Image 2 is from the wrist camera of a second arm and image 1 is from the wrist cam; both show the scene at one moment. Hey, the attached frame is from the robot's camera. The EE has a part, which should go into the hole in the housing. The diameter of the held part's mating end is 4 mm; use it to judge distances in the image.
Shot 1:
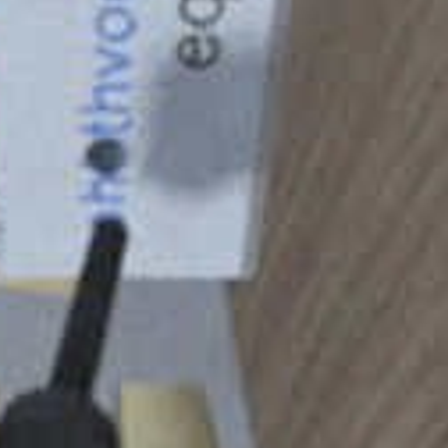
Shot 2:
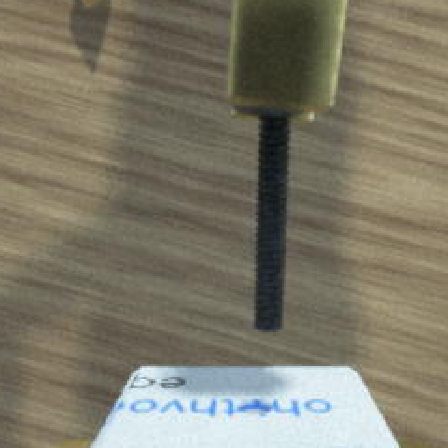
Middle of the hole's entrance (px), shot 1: (107, 156)
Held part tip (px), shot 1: (111, 231)
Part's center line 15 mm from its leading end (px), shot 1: (85, 329)
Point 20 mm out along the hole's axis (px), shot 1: (115, 267)
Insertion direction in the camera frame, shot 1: [-0.01, -0.52, 0.86]
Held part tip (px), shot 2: (268, 326)
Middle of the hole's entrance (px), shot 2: (254, 407)
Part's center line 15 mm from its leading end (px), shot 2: (271, 216)
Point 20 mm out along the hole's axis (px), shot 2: (255, 265)
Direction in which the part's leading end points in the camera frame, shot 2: [-0.01, 0.89, 0.46]
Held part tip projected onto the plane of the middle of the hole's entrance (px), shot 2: (267, 407)
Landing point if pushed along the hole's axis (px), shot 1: (106, 169)
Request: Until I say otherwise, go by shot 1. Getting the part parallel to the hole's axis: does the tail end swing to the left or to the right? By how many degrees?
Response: 11° right
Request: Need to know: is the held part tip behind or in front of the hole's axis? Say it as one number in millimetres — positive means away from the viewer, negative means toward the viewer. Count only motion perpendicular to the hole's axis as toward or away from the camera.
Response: 1.7
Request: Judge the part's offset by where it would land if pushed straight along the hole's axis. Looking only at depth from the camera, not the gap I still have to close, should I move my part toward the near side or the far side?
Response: Toward the near side.
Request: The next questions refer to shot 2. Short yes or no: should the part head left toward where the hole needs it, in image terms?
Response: Yes
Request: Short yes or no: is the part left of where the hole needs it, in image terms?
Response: No
